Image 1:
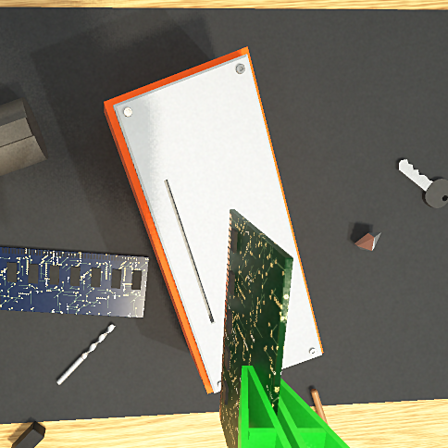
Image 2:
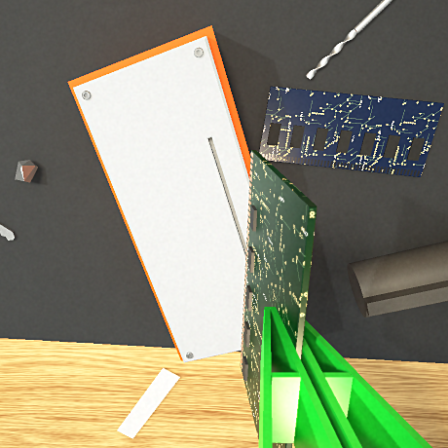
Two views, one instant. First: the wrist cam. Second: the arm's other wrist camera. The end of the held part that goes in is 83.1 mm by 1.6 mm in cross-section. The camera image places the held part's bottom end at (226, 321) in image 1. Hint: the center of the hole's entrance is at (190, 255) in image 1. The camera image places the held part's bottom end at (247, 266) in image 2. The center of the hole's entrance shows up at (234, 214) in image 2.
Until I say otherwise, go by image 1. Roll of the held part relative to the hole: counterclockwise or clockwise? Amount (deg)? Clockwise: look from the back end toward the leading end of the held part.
19° clockwise
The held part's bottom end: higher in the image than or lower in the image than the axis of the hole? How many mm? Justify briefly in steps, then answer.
Leading end at (226, 321), hole at (190, 255)
Gap along the axis ≈ 75.2 mm
Pushed straight in, it lands at (188, 269)
Its miss has a component of 14.3 px down in the image
Scale that way ≈ 1.81 px/mm
Offset = 14.3 / 1.81 = 7.9 mm
=> 7.9 mm lower
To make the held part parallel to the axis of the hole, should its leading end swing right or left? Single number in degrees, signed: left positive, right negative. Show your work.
Leading end at (226, 321)
30 mm back along its center line: (243, 361)
If it were straight, that would be at (252, 357)
The difference has a component of 9.0 px left
At about 3.22 px/mm, that's 9.0 / 3.22 = 2.8 mm
Its back end leans asin(2.8 / 30) = 5° that way, so its leading end points right
=> 5
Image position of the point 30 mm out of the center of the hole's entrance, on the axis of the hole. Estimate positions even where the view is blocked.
(202, 269)
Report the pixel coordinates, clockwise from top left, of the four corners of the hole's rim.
(164, 183), (168, 182), (213, 319), (210, 320)
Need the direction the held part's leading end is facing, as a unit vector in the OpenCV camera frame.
[0.02, -0.33, 0.94]
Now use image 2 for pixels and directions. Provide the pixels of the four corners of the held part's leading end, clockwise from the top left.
(250, 155), (255, 155), (244, 360), (240, 360)
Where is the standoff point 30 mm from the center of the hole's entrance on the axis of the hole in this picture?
(237, 237)
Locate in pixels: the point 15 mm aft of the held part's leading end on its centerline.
(255, 286)
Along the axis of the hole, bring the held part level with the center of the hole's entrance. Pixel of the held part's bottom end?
(236, 199)
